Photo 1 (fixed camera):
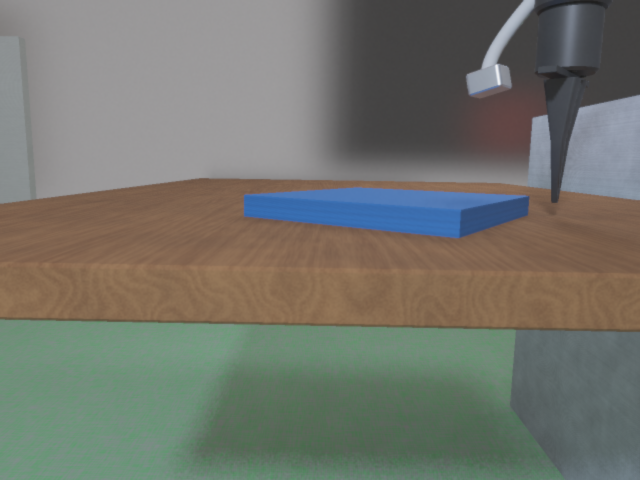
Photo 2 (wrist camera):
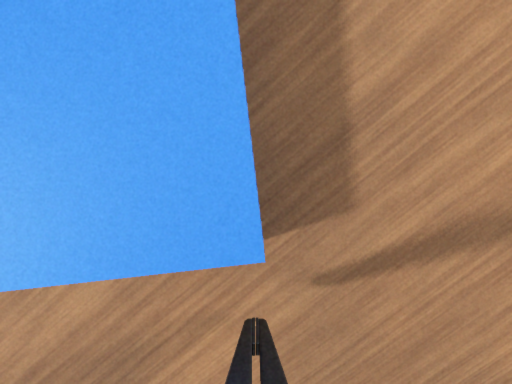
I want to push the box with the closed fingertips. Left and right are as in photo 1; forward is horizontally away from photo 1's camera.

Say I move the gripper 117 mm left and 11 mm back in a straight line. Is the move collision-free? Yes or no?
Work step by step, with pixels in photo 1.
Path of the gripper's tip: (554, 202) to (440, 201)
Height above the table: 15 mm to 15 mm
After 30 mm, a finger hits the box at (522, 197).
Answer: No
